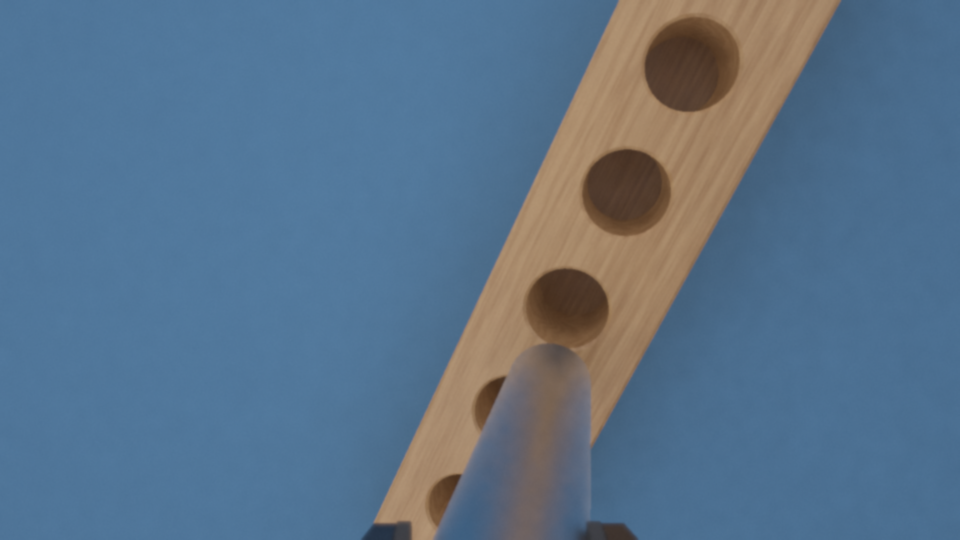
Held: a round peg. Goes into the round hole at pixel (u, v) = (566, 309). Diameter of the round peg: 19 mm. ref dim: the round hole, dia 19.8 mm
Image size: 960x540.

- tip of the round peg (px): [549, 383]
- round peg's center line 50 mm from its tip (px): [529, 474]
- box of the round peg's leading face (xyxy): [508, 343, 590, 423]
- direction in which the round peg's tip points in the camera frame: [0.16, -0.12, 0.98]

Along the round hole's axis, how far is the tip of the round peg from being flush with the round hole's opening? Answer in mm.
Hard to tell from nearly end-on: probably 0 to 16 mm. A side view would help.
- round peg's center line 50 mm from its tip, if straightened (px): [519, 496]
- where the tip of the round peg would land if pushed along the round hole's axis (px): [553, 368]

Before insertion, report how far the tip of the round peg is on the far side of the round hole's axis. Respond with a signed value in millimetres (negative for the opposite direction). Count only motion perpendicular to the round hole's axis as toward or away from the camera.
+15.3

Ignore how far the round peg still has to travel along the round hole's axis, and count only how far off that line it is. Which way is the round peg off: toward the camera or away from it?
Away from the camera, 15.3 mm.

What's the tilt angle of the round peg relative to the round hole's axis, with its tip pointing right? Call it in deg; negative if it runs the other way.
-1

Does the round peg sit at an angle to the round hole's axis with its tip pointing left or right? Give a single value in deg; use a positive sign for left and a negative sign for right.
+1

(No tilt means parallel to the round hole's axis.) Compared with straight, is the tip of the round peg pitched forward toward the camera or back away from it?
The tip is pitched back away from the camera.

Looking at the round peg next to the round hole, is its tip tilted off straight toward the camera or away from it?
Its tip is tilted off away from the camera.
